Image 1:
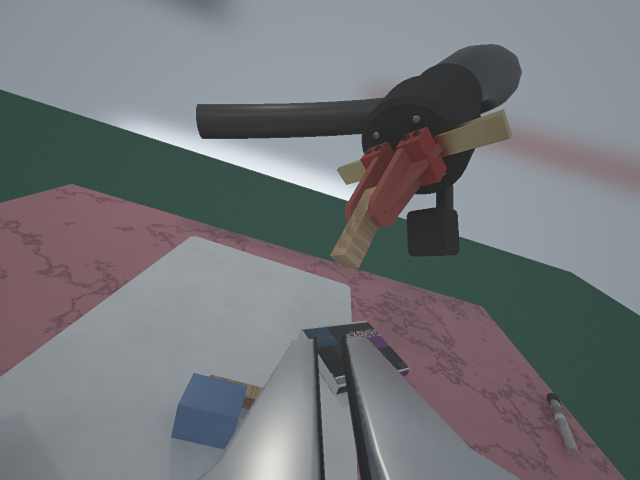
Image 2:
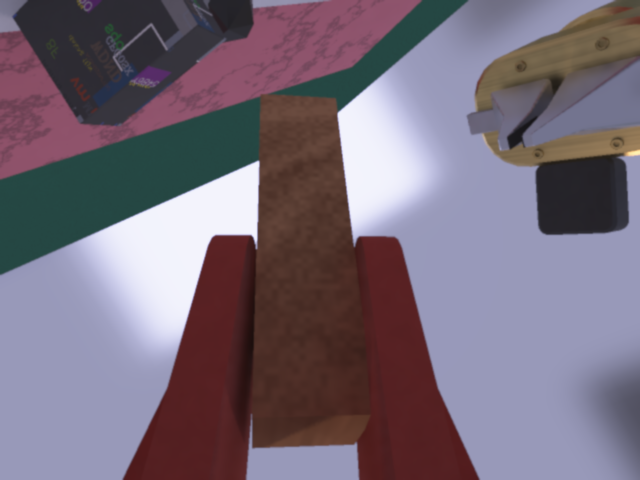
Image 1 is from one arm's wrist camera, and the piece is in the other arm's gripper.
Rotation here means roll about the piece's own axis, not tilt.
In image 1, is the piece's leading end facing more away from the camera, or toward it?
Toward
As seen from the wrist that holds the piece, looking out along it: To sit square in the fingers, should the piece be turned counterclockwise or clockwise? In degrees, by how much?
Counterclockwise, 5°
